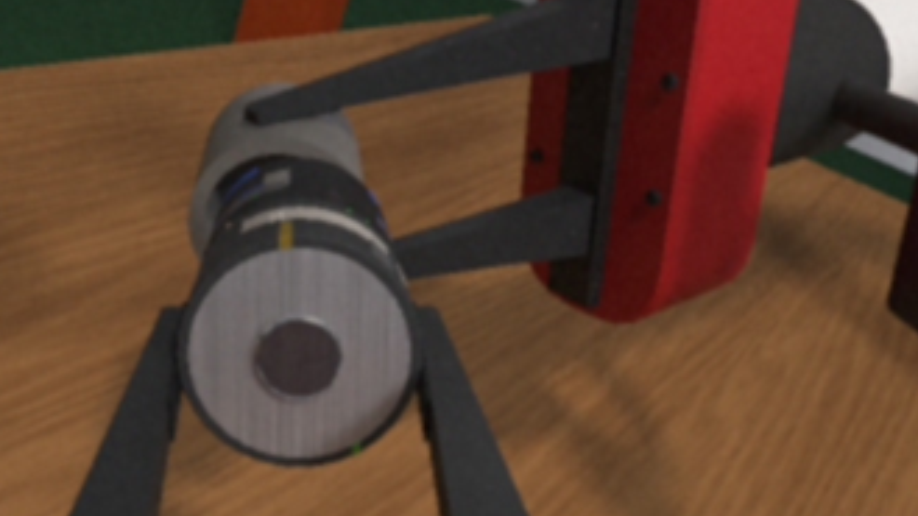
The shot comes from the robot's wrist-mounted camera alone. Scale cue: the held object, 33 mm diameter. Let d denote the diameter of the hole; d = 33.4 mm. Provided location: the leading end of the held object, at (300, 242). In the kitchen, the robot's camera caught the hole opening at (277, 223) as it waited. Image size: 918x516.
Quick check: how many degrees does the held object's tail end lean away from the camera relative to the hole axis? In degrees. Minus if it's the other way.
-9
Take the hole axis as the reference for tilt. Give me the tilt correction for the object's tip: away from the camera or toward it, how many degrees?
Toward the camera, 9°
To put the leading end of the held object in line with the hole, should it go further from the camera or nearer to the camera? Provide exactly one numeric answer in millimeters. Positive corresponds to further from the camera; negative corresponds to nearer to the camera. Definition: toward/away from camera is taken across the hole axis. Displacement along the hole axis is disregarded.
+12
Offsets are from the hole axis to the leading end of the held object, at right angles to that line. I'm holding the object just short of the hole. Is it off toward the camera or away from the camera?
It's off toward the camera.
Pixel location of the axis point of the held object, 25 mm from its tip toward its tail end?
(300, 279)
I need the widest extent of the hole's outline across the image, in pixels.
148
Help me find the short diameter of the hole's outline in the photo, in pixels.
136
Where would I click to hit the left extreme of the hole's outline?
(203, 221)
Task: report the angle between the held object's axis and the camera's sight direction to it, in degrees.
14
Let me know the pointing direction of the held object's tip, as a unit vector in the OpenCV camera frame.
[-0.01, -0.23, 0.97]
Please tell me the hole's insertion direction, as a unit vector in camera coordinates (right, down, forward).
[-0.01, -0.38, 0.92]
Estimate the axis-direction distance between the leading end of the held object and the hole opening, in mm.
37
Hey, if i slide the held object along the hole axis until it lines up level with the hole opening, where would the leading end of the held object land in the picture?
(300, 176)
